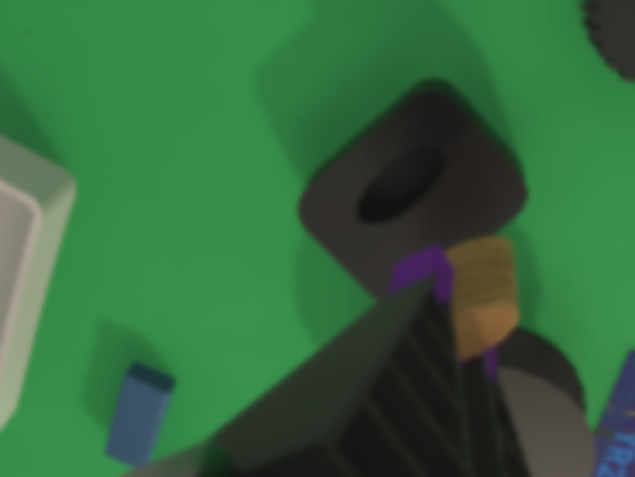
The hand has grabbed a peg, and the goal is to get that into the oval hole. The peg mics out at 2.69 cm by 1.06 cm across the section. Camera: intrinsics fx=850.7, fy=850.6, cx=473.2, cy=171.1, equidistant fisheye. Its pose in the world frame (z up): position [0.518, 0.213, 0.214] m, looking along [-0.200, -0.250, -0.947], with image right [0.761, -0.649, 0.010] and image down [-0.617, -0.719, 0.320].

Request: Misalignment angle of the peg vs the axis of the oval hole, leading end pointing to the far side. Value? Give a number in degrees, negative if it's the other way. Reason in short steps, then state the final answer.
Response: Leading end at (461, 265)
30 mm back along its center line: (459, 324)
If it were straight, that would be at (461, 326)
The difference has a component of 1.8 px to the near side
At about 4.19 px/mm, that's 1.8 / 4.19 = 0.4 mm
Its tail end leans asin(0.4 / 30) = 1° that way, so its leading end points to the far side
So: 1

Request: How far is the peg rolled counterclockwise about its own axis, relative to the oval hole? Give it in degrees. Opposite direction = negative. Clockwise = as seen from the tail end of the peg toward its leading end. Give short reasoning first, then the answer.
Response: Across its leading end, its midline runs from (417, 287) to (506, 243)
Matched to the oval hole, that would run from (423, 295) to (500, 235)
So it's rolled about 12° clockwise
So: -12

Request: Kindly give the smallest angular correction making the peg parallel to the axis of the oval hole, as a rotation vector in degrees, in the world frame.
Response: [1, 0, 0]

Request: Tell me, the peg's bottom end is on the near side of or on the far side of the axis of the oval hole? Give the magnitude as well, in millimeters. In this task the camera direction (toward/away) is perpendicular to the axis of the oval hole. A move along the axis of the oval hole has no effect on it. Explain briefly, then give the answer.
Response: Leading end at (461, 265), oval hole at (400, 188)
Gap along the axis ≈ 13.6 mm
Pushed straight in, it lands at (461, 243)
Its miss has a component of 48.9 px to the far side
Scale that way ≈ 3.69 px/mm
Offset = 48.9 / 3.69 = 13.3 mm
So: Far side, 13.3 mm
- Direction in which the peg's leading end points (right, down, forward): [0.00, -0.31, 0.95]
